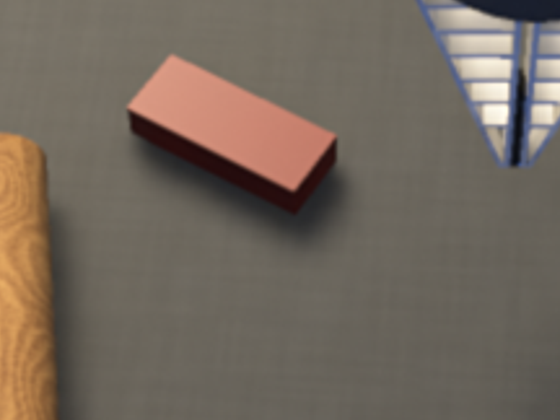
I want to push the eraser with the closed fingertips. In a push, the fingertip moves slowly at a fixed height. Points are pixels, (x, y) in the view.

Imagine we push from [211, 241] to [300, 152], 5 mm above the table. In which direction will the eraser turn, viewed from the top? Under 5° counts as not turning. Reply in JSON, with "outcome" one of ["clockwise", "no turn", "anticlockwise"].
{"outcome": "anticlockwise"}
